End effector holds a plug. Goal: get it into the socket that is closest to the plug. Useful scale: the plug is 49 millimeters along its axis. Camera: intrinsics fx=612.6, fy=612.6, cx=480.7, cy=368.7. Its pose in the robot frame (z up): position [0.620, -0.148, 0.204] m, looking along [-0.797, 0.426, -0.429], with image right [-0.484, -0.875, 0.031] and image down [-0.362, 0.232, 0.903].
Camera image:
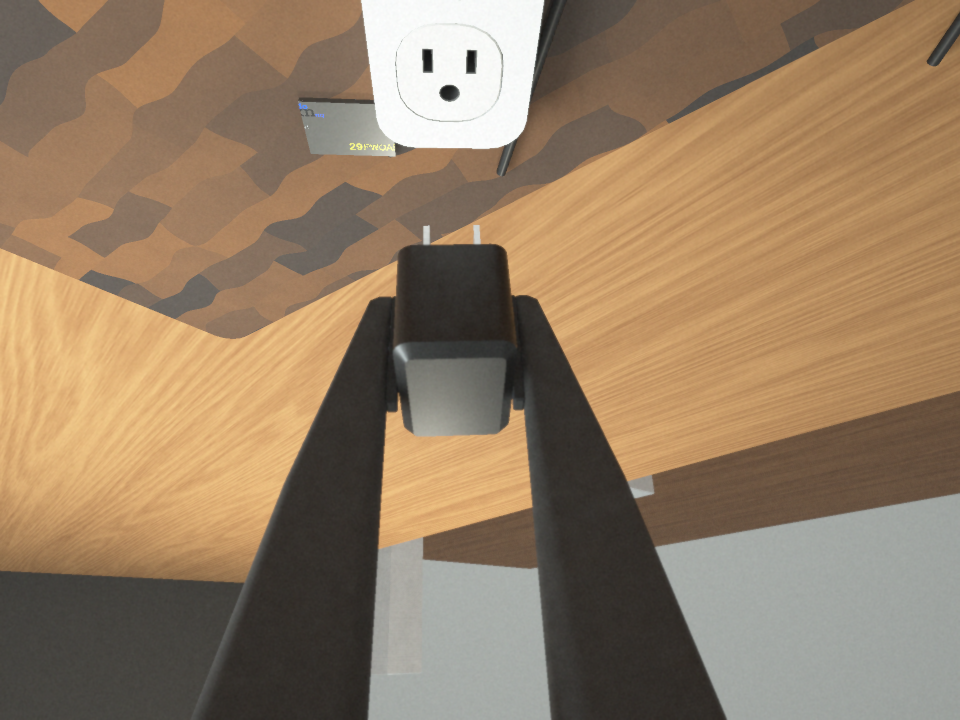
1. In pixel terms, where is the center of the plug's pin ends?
(451, 248)
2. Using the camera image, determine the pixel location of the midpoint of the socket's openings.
(449, 76)
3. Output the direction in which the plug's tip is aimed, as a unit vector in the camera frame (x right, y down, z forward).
[-0.05, -0.81, 0.59]
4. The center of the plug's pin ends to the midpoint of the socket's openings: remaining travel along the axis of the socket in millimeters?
57.9 mm
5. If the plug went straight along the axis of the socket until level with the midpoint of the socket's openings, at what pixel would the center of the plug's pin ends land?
(450, 94)
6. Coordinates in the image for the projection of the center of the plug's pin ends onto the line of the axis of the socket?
(451, 233)
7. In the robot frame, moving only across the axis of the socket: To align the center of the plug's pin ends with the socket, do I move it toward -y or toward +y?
-y
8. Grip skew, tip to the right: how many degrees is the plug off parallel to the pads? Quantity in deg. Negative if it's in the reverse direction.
-0.7
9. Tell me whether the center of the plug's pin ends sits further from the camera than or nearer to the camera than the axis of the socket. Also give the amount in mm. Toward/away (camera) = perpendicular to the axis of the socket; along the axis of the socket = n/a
6.3 mm further
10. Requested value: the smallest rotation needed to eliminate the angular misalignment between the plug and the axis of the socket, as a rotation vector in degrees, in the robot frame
[-6, -9, 0]
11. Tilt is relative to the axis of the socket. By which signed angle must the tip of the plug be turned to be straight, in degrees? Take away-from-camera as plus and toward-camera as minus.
-10.8°
